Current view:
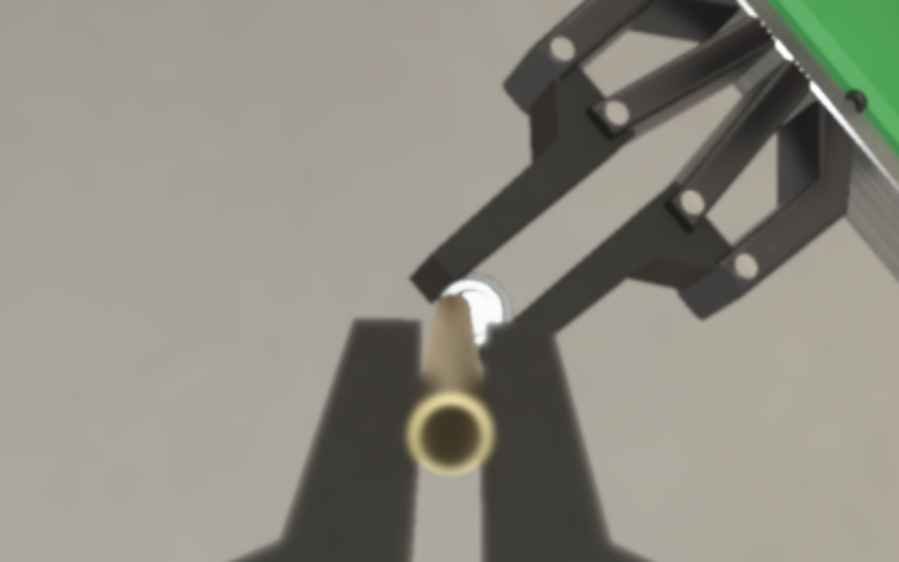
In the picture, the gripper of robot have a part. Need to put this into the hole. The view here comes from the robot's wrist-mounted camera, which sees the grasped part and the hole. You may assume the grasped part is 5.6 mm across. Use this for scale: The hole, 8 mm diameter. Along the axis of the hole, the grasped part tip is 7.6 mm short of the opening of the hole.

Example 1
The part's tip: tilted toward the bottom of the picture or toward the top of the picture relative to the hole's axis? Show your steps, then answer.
Tip at [453, 310]
50 mm back along its center line: [453, 344]
If it were straight, that would be at [440, 309]
The difference has a component of 35.1 px toward the bottom of the picture
At about 8.48 px/mm, that's 35.1 / 8.48 = 4.1 mm
Its tail end leans asin(4.1 / 50) = 5° that way, so its tip points toward the top of the picture
Answer: up
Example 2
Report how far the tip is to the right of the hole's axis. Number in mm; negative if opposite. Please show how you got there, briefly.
Tip at [453, 310], hole at [469, 312]
Gap along the axis ≈ 7.6 mm
Pushed straight in, it lands at [455, 310]
Its miss has a component of 14.3 px to the left
Scale that way ≈ 6.2 px/mm
Offset = 14.3 / 6.2 = 2.3 mm
Answer: -2.3
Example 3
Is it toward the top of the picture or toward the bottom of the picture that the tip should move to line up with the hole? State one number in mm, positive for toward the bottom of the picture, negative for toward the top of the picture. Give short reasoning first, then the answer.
Tip at [453, 310], hole at [469, 312]
Gap along the axis ≈ 7.6 mm
Pushed straight in, it lands at [455, 310]
Its miss has a component of 2.5 px toward the top of the picture
Scale that way ≈ 6.18 px/mm
Offset = 2.5 / 6.18 = 0.4 mm
Answer: 0.4
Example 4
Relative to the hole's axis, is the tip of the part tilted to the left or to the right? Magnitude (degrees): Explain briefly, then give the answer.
Tip at [453, 310]
50 mm back along its center line: [453, 344]
If it were straight, that would be at [440, 309]
The difference has a component of 12.3 px to the right
At about 8.52 px/mm, that's 12.3 / 8.52 = 1.4 mm
Its tail end leans asin(1.4 / 50) = 2° that way, so its tip points to the left
Answer: left, 2 degrees
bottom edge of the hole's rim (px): [469, 337]
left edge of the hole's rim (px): [444, 312]
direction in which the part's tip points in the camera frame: [-0.10, -0.06, 0.99]
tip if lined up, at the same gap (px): [468, 312]
